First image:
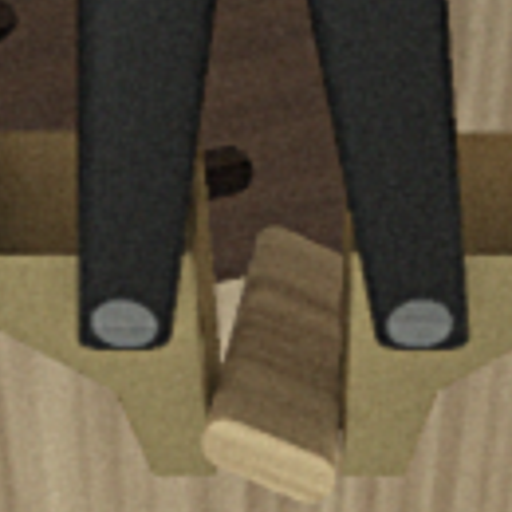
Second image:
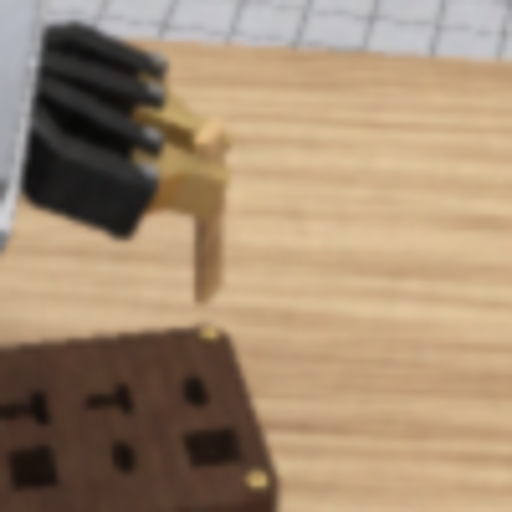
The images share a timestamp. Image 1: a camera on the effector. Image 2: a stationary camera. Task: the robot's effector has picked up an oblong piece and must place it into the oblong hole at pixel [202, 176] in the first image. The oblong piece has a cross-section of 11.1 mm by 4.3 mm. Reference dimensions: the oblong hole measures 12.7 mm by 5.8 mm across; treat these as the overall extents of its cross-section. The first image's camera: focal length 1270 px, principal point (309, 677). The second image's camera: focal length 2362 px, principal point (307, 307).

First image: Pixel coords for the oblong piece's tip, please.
(303, 259)
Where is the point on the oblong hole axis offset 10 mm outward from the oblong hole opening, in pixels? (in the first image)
(194, 202)
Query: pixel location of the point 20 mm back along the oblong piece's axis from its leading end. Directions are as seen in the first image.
(292, 328)
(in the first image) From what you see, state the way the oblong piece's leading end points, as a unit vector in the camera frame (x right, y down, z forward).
[0.05, -0.60, 0.80]
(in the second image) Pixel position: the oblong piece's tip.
(208, 291)
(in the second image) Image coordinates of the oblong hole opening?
(195, 390)
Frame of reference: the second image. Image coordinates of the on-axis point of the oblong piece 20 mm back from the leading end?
(209, 226)
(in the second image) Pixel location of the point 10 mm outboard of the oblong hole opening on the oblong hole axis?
(195, 359)
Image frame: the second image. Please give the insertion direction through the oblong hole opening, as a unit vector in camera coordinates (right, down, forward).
[-0.05, 0.80, 0.60]
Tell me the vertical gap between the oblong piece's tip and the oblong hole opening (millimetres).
21.3
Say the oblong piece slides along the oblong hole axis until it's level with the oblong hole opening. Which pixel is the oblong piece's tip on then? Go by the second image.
(206, 359)
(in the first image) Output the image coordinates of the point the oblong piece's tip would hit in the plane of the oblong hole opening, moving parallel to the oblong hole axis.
(308, 198)
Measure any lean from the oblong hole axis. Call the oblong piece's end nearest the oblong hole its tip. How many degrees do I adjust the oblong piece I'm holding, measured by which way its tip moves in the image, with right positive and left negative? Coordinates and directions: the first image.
-2°
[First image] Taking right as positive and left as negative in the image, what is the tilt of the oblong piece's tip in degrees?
2°
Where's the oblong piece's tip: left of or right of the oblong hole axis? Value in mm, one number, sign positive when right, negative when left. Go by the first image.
13.1
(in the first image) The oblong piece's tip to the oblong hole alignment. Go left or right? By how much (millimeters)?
13.1 mm left
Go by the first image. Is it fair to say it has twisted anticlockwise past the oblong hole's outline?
No
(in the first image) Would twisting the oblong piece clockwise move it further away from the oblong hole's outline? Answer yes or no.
Yes
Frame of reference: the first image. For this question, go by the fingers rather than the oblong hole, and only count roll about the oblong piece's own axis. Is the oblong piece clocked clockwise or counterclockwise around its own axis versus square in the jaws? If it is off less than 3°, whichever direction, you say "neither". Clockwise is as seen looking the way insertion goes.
Clockwise
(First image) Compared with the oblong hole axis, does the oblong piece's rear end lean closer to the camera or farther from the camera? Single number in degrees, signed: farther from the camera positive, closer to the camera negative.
0
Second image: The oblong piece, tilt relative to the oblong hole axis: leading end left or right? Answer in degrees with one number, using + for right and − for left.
1
